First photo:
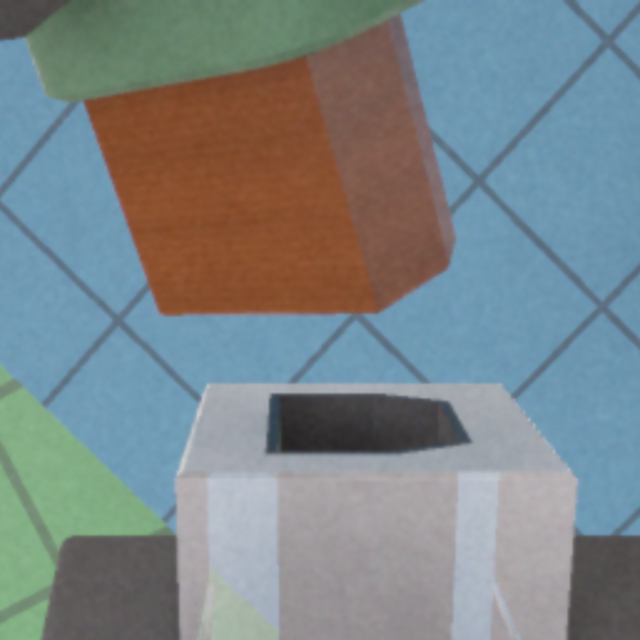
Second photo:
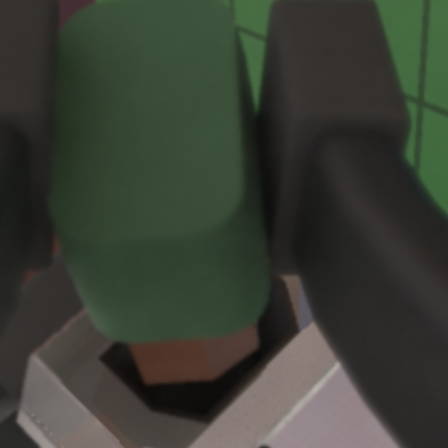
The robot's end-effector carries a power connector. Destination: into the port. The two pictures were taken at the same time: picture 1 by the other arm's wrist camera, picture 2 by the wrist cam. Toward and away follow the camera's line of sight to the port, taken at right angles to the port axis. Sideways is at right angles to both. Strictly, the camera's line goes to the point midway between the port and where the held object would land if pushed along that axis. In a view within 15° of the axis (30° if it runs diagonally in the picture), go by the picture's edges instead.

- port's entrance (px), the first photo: (363, 421)
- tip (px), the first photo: (320, 280)
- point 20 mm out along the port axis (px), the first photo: (369, 125)
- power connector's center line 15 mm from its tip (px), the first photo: (253, 57)
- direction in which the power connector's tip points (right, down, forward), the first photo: [0.30, 0.82, 0.50]
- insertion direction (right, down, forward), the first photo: [0.00, 0.93, 0.37]
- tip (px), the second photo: (199, 288)
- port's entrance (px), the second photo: (211, 334)
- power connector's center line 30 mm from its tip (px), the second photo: (151, 132)
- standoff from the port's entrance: 10.0 mm
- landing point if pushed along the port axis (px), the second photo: (183, 322)
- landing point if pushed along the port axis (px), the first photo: (319, 424)

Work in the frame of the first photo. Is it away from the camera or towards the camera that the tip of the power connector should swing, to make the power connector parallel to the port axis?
towards

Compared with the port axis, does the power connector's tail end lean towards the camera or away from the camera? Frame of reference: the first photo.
towards

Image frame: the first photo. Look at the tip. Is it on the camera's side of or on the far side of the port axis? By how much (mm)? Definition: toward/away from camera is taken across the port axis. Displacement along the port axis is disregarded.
camera's side, 1.4 mm

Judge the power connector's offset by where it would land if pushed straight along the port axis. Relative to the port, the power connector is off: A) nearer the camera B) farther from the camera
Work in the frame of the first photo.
A

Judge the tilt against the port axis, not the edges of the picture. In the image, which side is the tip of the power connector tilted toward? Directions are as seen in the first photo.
Right

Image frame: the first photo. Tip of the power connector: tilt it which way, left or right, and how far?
17° to the left

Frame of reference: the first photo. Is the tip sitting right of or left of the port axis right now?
left

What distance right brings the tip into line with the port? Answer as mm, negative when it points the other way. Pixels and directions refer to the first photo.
3.2

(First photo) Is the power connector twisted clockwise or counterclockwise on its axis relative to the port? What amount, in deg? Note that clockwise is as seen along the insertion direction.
counterclockwise, 44 degrees
